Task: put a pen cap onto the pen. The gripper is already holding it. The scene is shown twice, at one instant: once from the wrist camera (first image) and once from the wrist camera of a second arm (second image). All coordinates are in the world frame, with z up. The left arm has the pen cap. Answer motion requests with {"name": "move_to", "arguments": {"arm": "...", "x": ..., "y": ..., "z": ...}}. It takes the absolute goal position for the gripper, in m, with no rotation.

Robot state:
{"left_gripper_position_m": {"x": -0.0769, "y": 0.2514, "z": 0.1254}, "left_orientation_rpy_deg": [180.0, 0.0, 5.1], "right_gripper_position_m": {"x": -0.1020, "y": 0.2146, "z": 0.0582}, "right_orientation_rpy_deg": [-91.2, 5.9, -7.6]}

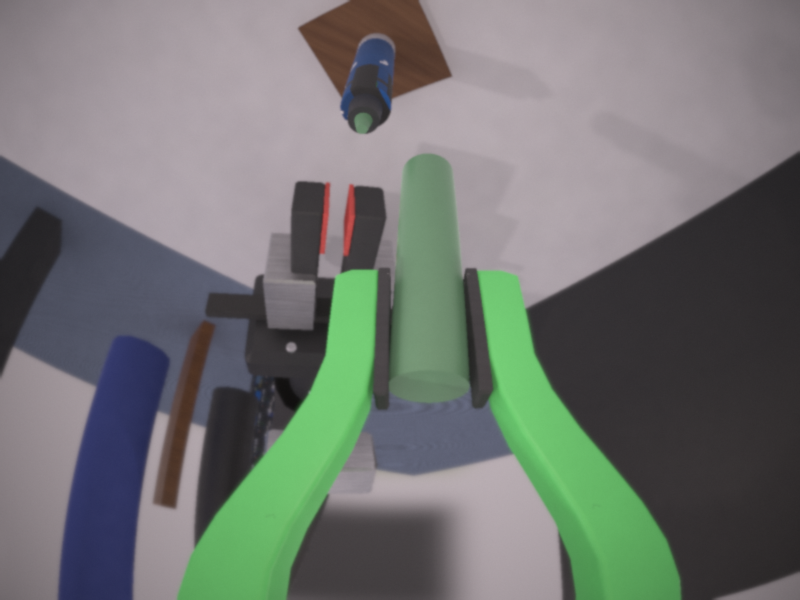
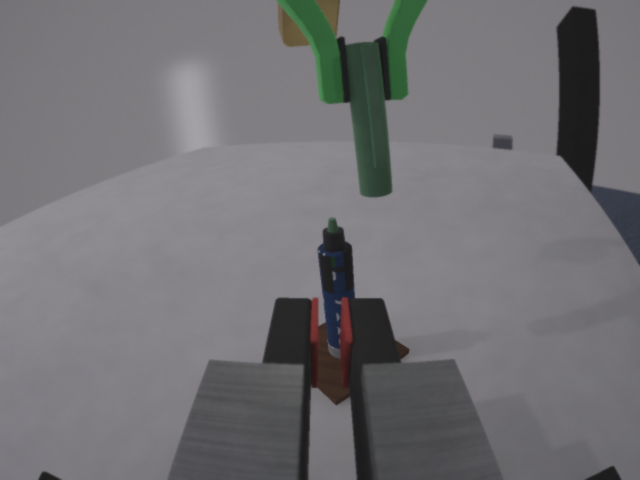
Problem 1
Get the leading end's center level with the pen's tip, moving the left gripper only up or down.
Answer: {"name": "move_to", "arguments": {"arm": "left", "x": -0.0769, "y": 0.2514, "z": 0.1144}}
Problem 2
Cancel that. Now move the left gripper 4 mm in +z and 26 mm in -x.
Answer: {"name": "move_to", "arguments": {"arm": "left", "x": -0.1029, "y": 0.2514, "z": 0.1294}}
